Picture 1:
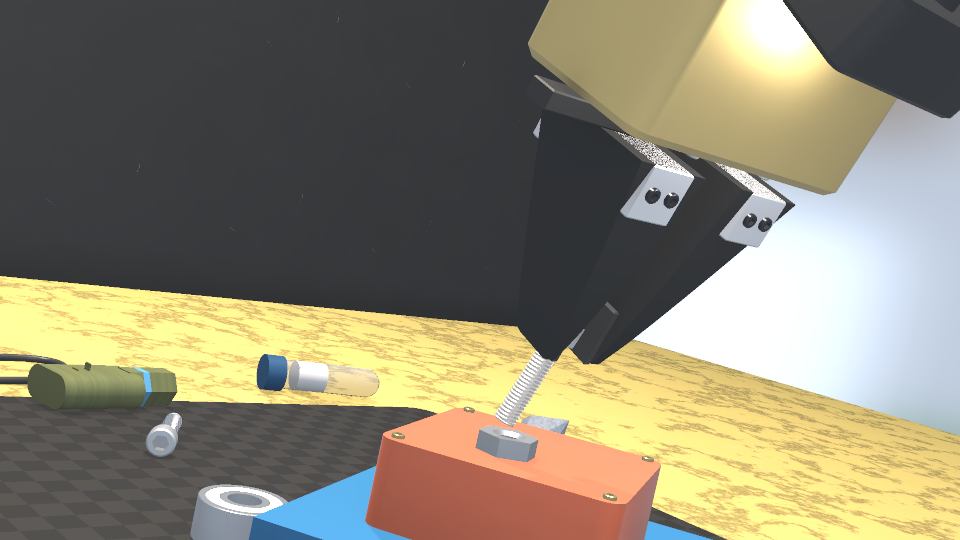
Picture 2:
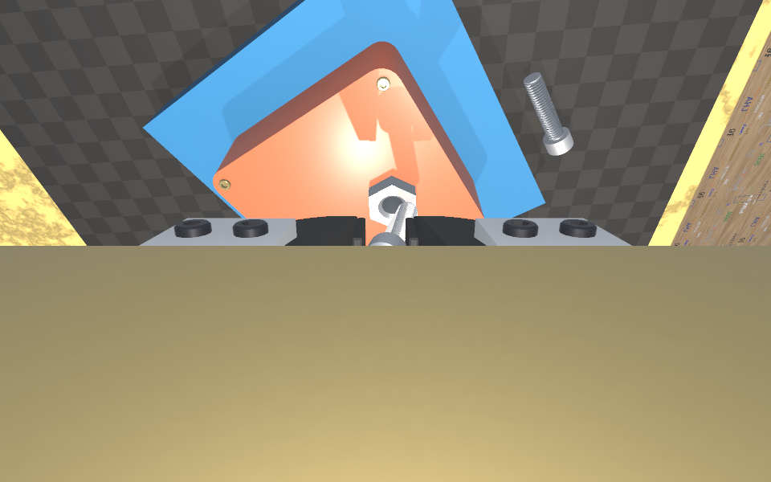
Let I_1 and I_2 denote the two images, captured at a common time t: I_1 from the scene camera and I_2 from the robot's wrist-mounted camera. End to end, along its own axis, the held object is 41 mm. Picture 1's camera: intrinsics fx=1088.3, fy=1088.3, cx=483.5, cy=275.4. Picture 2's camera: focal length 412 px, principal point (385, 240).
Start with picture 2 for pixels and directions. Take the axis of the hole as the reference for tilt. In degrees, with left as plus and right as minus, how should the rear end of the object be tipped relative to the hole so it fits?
-13°
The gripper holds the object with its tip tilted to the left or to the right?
The tip is tilted to the right.
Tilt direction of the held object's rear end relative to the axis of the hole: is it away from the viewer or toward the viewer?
toward
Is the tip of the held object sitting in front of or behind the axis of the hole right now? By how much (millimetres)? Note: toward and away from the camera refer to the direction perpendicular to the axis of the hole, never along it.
2 mm in front
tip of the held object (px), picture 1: (503, 420)
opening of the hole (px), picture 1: (509, 434)
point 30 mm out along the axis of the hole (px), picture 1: (527, 348)
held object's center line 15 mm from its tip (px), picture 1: (527, 383)
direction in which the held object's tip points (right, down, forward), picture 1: [-0.53, 0.84, 0.10]
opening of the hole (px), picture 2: (392, 207)
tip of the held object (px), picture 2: (407, 211)
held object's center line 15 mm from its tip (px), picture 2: (400, 227)
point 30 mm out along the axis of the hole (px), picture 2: (393, 260)
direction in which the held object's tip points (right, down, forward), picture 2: [0.23, -0.43, 0.87]
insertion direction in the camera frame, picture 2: [0.00, -0.66, 0.75]
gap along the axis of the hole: 5 mm
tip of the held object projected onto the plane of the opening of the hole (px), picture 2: (407, 203)
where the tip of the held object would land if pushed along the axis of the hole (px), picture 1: (500, 435)
